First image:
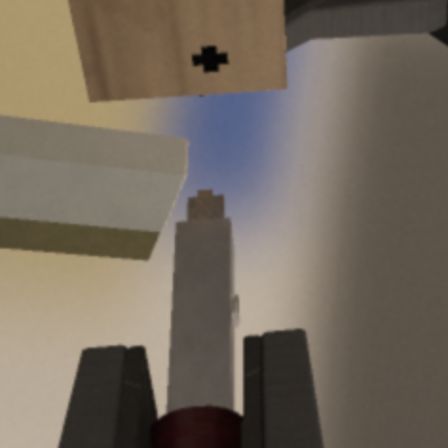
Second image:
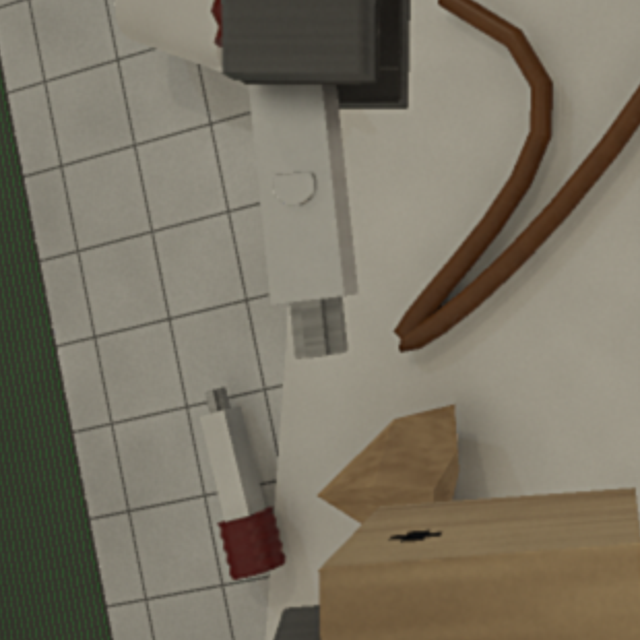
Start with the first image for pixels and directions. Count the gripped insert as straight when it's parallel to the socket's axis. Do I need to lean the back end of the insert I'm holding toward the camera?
Yes.

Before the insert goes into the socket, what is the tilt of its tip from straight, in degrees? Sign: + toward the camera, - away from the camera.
+4°

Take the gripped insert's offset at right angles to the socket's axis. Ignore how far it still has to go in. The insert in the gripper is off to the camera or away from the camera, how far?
Away from the camera, 8.7 mm.

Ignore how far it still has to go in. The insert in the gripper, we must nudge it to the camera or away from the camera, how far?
To the camera, 8.7 mm.
